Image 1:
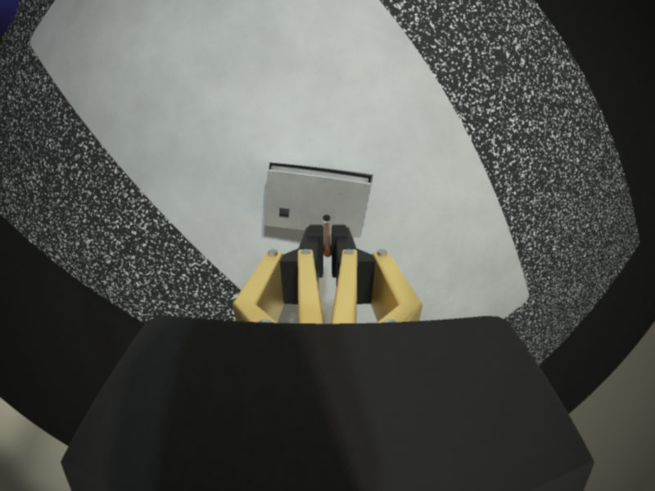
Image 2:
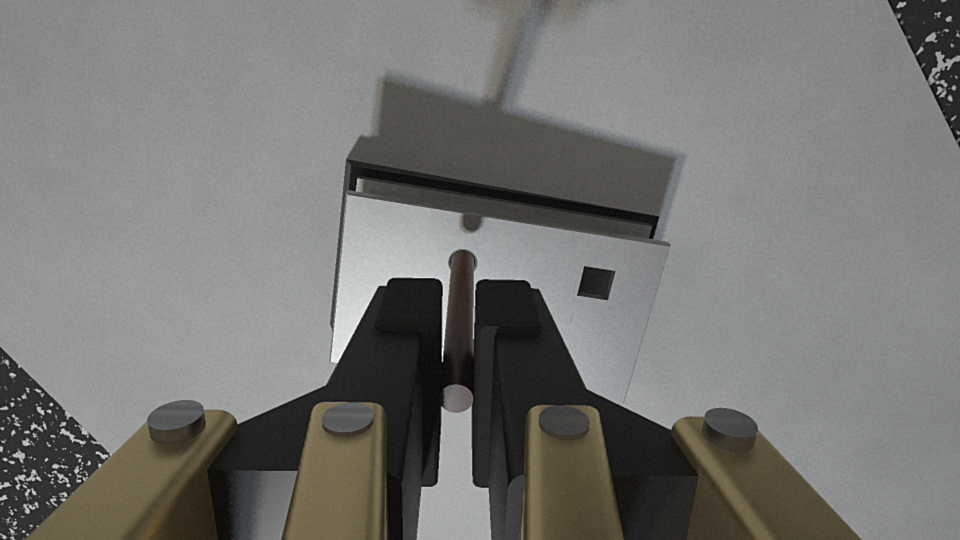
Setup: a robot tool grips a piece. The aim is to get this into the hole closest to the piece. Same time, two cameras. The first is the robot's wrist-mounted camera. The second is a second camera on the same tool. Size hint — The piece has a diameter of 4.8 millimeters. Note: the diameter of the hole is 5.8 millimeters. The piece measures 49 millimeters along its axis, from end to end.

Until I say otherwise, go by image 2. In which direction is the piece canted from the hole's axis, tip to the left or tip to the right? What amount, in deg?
1 degree right
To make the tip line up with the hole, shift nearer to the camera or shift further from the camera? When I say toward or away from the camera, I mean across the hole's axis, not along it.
further
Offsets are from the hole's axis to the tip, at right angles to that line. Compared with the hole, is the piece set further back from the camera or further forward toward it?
Further forward
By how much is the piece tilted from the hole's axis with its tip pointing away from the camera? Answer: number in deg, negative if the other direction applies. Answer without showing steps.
-4
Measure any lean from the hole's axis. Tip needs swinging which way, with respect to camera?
Away from the camera.
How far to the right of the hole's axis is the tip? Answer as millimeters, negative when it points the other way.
0
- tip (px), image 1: (326, 225)
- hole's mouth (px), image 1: (326, 218)
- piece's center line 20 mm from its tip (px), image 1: (326, 235)
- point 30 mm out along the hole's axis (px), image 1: (326, 235)
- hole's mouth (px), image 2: (462, 262)
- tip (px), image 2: (462, 260)
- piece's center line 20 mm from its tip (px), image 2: (460, 303)
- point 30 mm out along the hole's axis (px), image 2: (462, 319)
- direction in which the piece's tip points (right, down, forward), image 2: [0.00, -0.41, 0.91]
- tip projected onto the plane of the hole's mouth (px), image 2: (462, 250)
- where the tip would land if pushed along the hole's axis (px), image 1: (326, 222)
